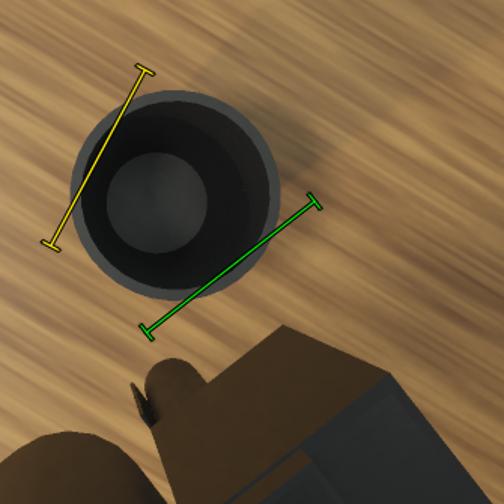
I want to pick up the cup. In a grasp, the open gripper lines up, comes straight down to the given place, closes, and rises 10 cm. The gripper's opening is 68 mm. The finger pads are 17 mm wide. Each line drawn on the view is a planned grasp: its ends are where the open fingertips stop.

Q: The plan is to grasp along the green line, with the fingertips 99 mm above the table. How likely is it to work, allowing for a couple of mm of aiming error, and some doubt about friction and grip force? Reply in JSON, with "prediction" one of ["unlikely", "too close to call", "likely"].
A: {"prediction": "unlikely"}
